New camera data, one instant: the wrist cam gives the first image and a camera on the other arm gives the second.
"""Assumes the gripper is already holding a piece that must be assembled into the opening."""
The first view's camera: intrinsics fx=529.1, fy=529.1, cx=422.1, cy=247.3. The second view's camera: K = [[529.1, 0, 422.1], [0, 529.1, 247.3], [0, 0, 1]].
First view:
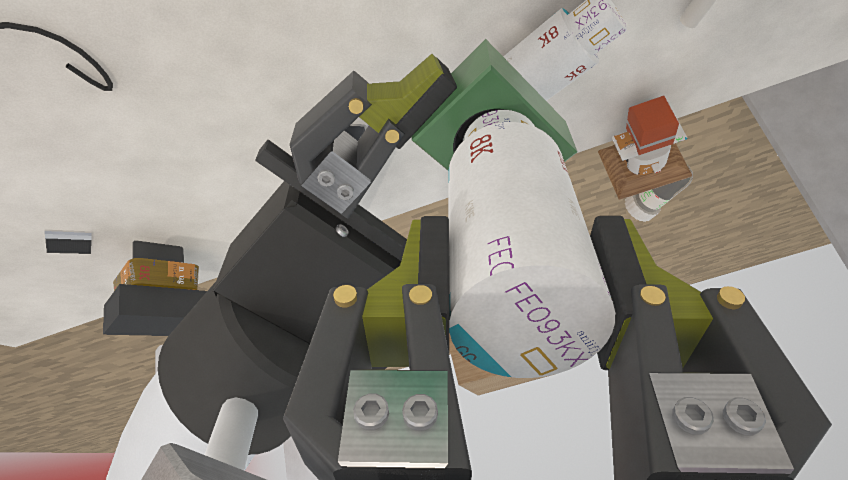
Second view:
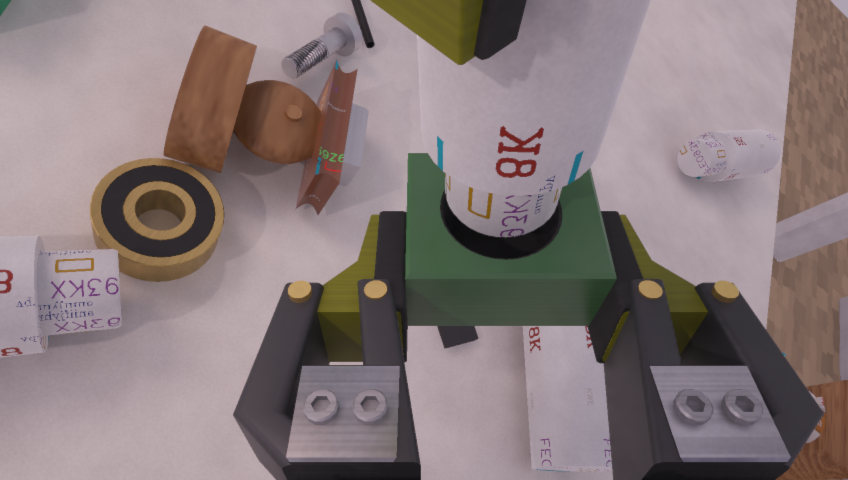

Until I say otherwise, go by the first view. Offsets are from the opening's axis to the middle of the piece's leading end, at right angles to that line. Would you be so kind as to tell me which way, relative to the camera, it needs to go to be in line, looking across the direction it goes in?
Away from the camera

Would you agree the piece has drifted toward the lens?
Yes

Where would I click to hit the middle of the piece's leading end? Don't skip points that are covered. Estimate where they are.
(500, 143)

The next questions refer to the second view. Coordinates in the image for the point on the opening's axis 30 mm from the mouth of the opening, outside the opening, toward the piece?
(522, 99)

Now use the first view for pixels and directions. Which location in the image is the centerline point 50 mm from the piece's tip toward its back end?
(516, 239)

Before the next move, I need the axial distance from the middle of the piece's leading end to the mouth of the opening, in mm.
2 mm

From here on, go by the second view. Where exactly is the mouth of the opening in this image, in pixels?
(500, 208)

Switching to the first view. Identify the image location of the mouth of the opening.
(493, 146)

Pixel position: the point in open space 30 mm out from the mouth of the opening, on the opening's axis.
(502, 199)

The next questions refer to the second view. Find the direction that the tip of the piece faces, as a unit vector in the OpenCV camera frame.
[0.03, 0.57, 0.82]

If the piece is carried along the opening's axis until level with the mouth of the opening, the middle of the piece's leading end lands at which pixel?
(500, 198)

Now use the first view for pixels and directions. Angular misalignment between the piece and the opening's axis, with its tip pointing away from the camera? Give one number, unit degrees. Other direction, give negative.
2

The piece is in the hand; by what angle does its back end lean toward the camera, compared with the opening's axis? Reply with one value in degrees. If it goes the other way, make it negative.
2

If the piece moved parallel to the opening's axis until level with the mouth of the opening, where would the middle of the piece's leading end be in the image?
(499, 141)

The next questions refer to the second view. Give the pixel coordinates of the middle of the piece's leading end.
(501, 194)

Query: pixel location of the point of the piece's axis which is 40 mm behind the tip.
(524, 28)

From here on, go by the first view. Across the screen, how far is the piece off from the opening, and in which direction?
2 mm to the right

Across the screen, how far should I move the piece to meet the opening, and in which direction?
2 mm to the left
